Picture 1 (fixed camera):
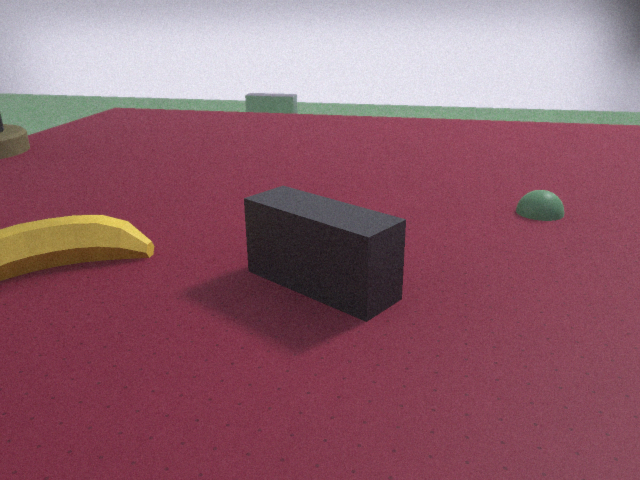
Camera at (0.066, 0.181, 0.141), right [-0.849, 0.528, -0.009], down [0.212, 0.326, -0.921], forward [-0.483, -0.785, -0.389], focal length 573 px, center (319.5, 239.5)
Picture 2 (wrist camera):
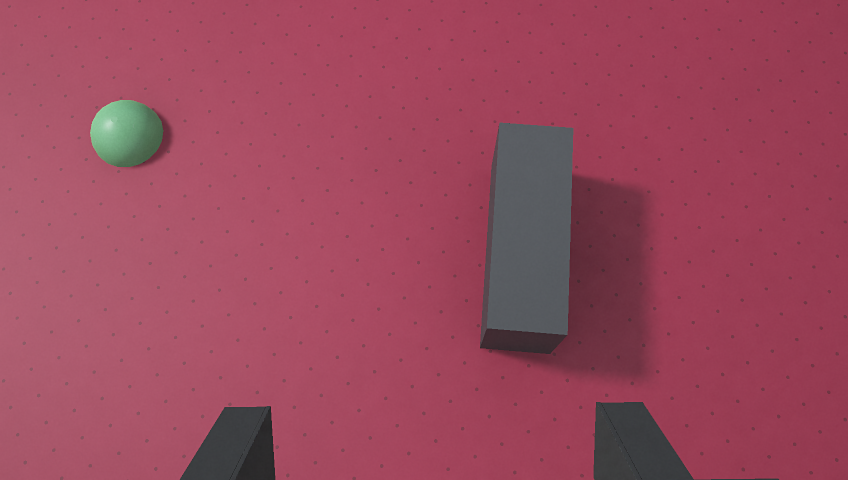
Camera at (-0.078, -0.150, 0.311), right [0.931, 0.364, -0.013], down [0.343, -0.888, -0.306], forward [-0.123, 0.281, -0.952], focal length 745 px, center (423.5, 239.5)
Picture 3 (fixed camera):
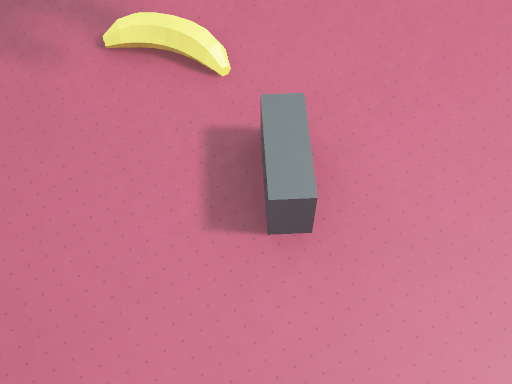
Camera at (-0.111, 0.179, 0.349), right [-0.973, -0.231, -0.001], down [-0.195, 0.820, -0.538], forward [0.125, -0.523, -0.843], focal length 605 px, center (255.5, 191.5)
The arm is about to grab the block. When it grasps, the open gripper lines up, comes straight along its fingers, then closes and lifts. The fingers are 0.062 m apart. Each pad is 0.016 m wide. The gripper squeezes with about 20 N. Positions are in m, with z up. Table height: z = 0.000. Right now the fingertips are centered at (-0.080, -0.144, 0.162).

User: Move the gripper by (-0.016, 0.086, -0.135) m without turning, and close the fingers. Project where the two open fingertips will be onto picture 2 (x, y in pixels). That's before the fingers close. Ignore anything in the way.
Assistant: (395, 236) and (550, 233)

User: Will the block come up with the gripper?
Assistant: No
